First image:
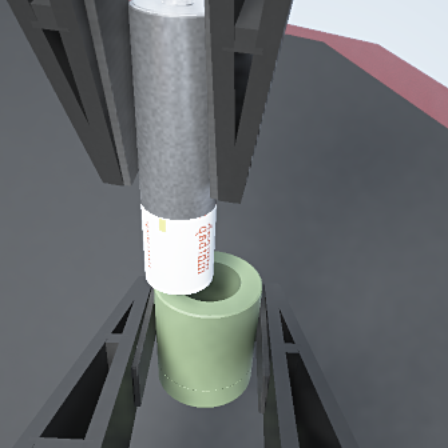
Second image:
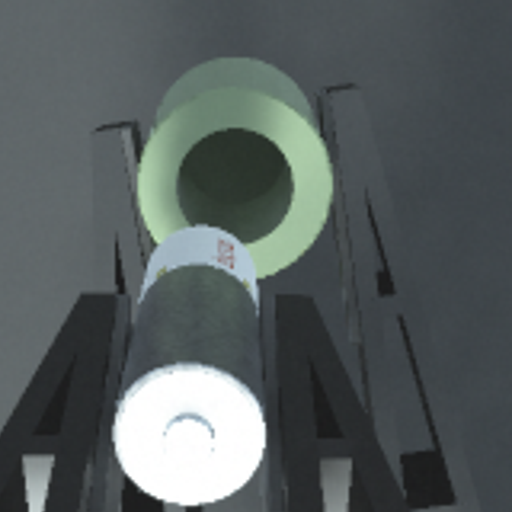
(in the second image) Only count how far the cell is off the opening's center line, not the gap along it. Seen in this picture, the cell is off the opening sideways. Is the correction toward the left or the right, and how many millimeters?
Toward the right, 4.3 mm
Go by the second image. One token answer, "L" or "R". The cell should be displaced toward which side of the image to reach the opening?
R
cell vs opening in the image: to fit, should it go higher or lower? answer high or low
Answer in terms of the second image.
high
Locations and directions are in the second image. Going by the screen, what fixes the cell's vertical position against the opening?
Bring it higher
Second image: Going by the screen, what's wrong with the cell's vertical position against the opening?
It's low
